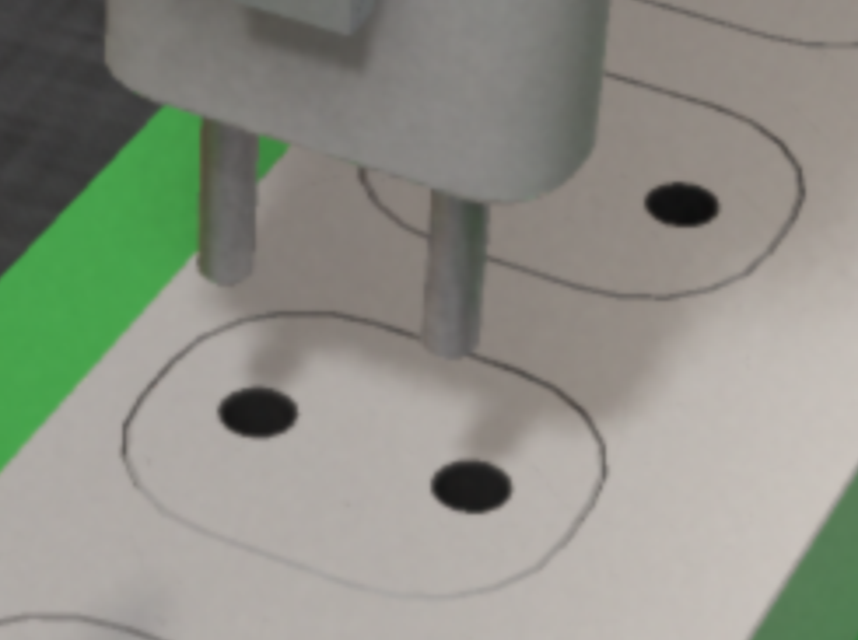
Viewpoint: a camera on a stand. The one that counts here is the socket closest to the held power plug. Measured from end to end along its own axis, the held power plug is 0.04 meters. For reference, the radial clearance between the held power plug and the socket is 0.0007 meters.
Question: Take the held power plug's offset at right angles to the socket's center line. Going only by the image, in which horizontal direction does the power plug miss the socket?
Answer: Leftward
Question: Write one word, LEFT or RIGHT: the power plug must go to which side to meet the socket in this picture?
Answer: RIGHT
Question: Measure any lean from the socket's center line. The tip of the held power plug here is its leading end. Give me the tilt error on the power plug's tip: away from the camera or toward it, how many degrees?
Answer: Toward the camera, 2°
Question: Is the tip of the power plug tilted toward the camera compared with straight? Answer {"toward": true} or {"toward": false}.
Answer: {"toward": true}
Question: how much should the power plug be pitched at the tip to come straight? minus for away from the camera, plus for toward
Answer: -2°
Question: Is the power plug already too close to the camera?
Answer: Yes
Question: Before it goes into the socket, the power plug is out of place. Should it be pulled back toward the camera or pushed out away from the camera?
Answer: Pushed out
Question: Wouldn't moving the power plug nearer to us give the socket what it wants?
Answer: No
